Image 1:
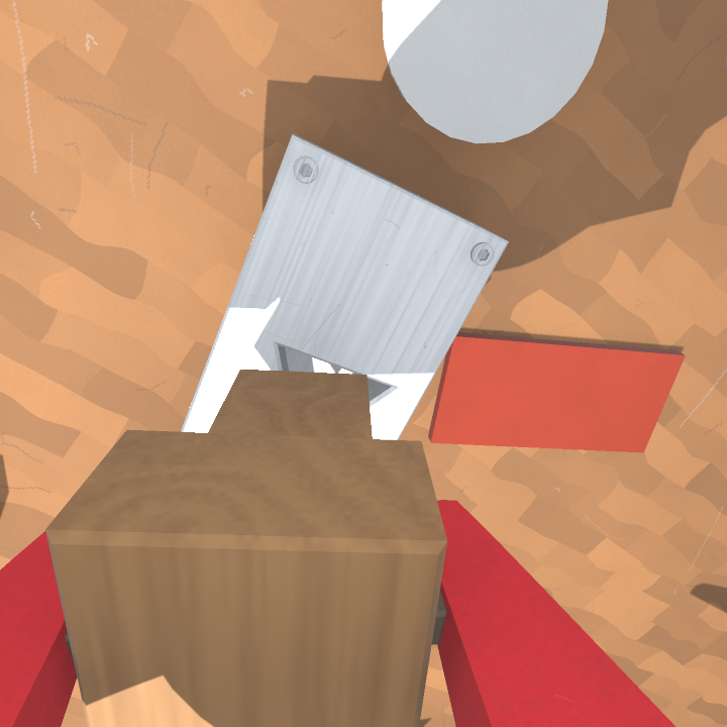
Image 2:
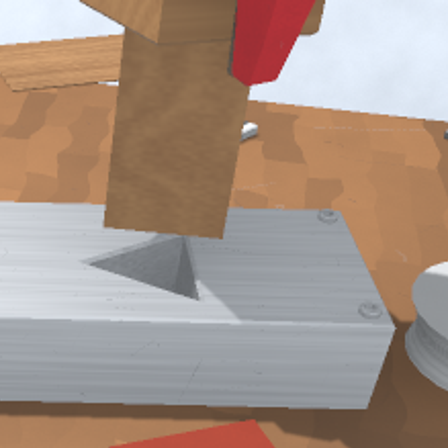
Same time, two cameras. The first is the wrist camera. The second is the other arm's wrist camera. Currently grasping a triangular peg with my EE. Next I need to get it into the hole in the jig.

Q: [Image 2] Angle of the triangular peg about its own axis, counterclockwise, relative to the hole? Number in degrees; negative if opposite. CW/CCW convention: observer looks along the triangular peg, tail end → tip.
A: 21

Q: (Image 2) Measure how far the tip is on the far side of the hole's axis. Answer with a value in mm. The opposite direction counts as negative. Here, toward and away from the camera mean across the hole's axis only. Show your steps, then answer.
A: Image 2: tip at (163, 219), hole at (156, 263)
Image 1: tip at (303, 404), hole at (322, 397)
Let g be the gap along the axis, d the offset away from image 2's camera, and s the offset to the right in image 2
s ≈ -0.1 mm
In image 2 it looks 11.8 mm out along the axis: 0.85 g + 0.52 d = 11.8
In image 1 it looks 1.2 mm out along the axis: 0.48 g - 0.55 d - 0.68 s = 1.2
Solving: g = 9.9 mm, d = 6.6 mm
Final answer: 6.6

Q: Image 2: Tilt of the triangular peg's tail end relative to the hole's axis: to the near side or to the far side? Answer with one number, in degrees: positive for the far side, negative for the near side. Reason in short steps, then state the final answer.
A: Tip at (163, 219)
50 mm back along its center line: (191, 24)
If it were straight, that would be at (192, 32)
The difference has a component of 8.3 px to the far side
At about 1.53 px/mm, that's 8.3 / 1.53 = 5.4 mm
Its tail end leans asin(5.4 / 50) = 6° that way, so its tip points to the near side
Final answer: 6
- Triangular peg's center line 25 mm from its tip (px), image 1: (293, 457)
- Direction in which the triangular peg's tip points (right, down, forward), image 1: [-0.03, -0.37, 0.93]
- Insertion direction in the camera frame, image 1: [-0.12, -0.42, 0.90]
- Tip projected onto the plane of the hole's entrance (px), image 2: (158, 251)
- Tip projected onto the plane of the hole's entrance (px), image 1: (302, 386)
